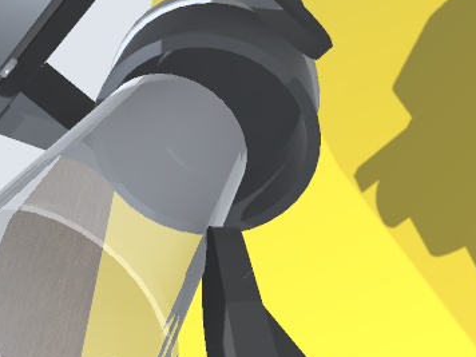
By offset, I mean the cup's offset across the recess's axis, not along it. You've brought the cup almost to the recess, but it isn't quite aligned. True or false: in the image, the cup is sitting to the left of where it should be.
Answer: True
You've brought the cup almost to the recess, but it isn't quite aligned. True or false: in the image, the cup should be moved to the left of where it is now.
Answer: False
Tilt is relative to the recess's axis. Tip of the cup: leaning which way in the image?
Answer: Right
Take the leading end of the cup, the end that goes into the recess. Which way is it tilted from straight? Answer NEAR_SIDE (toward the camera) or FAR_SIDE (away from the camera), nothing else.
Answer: NEAR_SIDE
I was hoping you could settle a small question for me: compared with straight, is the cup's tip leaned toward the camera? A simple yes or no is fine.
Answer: Yes
